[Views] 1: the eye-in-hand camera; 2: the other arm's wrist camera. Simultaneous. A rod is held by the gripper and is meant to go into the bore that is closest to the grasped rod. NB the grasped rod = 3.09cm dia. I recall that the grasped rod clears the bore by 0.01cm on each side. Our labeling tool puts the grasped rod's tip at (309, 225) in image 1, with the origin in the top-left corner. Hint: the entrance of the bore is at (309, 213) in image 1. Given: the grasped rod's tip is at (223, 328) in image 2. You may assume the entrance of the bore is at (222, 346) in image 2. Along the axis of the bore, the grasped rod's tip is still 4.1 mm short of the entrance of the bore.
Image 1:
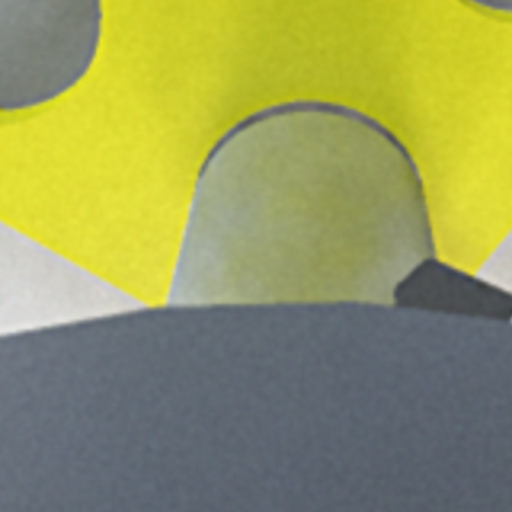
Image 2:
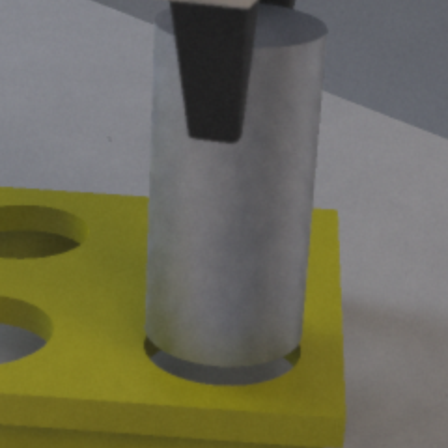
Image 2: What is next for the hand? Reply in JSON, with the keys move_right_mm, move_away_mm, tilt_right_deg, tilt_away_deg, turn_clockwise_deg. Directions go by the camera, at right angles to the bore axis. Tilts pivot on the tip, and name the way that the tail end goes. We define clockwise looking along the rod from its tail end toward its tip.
{"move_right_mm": 0.0, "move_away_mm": 0.0, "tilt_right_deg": 0, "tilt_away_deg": 0, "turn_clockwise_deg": 0}
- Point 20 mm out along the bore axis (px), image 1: (308, 280)
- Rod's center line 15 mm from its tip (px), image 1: (308, 276)
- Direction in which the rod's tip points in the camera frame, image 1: [-0.02, -0.46, 0.89]
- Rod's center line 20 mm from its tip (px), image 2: (228, 235)
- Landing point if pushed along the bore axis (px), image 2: (222, 346)
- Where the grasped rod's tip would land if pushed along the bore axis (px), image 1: (309, 213)
